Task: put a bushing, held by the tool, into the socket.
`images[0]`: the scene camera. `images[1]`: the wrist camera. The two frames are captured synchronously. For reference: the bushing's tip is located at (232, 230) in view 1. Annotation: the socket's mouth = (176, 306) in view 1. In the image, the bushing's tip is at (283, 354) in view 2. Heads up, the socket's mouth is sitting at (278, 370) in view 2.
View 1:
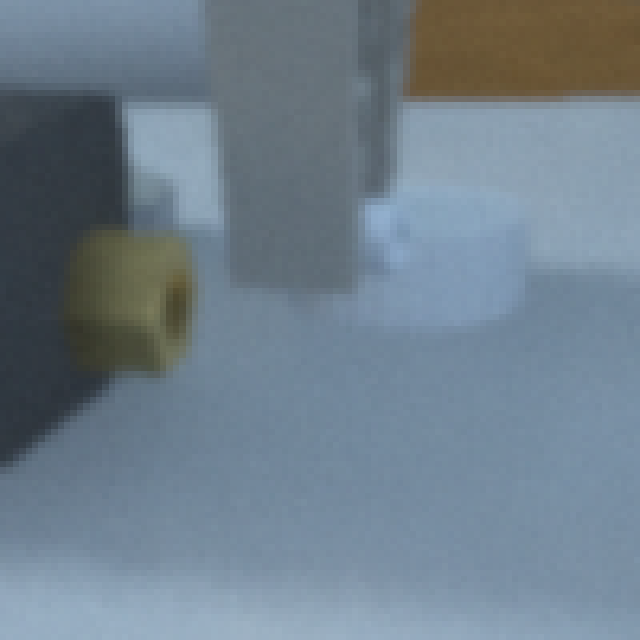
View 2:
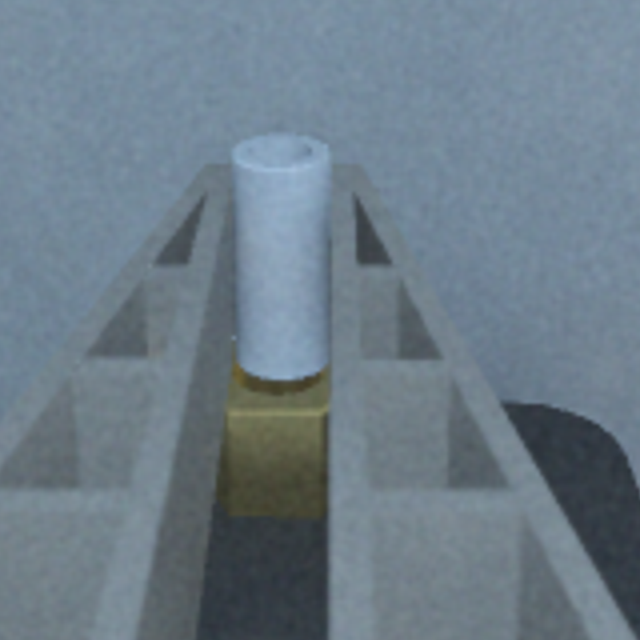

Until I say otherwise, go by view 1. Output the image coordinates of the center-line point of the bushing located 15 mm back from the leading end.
(351, 237)

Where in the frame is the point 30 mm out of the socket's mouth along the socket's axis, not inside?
(410, 324)

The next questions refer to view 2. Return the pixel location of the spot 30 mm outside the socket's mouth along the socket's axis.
(276, 100)

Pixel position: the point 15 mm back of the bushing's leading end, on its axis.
(281, 210)

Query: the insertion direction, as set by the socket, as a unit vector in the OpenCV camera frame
[0.00, 0.96, 0.28]

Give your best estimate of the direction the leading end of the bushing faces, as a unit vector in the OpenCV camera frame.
[0.00, 0.96, 0.29]

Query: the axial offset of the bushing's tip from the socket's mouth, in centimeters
0.78

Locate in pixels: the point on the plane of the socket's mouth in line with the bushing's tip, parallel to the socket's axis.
(284, 426)

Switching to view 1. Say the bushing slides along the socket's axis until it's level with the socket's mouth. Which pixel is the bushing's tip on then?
(173, 226)

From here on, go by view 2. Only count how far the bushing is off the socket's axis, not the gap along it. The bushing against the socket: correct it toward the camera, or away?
away

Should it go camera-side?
No.

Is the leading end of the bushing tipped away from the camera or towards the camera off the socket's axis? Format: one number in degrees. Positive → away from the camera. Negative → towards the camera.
0

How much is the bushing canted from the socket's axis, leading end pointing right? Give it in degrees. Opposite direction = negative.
0

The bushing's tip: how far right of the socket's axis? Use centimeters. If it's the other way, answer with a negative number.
0.06
